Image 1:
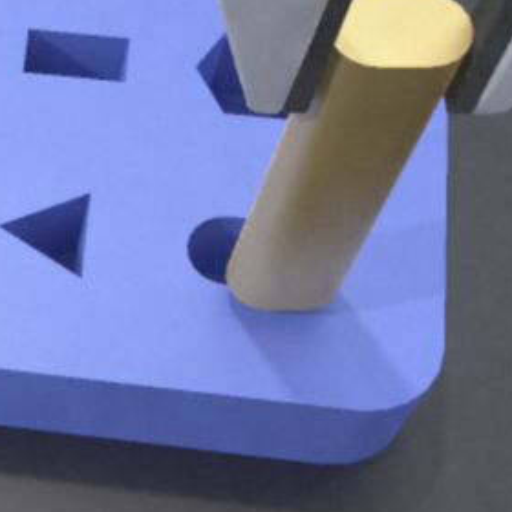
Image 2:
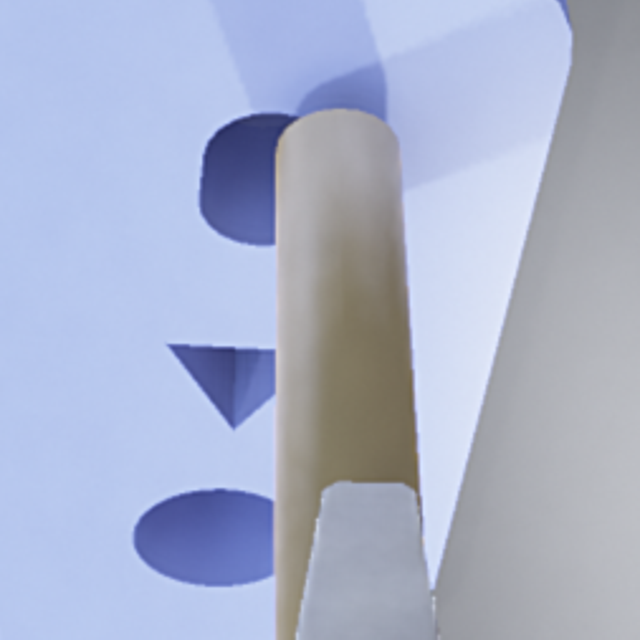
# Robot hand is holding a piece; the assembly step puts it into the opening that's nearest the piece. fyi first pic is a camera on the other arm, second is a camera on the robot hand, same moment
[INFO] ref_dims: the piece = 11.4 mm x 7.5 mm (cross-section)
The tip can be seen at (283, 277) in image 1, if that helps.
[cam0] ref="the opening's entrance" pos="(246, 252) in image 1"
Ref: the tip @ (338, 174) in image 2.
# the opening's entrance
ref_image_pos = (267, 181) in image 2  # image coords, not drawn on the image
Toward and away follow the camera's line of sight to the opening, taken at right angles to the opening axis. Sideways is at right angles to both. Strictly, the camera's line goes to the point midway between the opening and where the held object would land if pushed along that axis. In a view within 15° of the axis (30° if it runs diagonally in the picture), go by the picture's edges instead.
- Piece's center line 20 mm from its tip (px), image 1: (340, 154)
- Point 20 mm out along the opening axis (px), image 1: (298, 129)
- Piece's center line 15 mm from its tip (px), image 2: (344, 374)
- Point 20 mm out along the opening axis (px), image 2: (265, 449)
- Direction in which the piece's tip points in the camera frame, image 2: [-0.03, -0.64, 0.77]
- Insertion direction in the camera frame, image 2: [-0.03, -0.64, 0.77]
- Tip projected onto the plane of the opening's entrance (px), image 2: (338, 149)
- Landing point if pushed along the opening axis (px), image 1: (277, 289)
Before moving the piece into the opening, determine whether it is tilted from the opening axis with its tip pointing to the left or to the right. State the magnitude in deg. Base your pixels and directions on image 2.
0.0°
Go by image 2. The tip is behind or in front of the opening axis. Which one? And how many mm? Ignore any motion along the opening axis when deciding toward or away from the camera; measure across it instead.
2.9 mm in front
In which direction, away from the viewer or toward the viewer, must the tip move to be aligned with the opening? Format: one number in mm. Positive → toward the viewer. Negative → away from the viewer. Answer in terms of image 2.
-2.9
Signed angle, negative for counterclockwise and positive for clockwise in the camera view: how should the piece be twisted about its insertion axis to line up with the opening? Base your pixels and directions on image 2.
6.9°
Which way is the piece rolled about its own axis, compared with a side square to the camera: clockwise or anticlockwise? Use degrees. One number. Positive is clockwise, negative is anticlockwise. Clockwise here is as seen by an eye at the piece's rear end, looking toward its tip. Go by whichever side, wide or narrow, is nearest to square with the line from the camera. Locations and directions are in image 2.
0.9
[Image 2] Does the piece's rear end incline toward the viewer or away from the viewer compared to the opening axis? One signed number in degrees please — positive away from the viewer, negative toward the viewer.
0.0
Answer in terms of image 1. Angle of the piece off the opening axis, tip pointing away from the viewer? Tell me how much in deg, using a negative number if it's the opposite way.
0.0
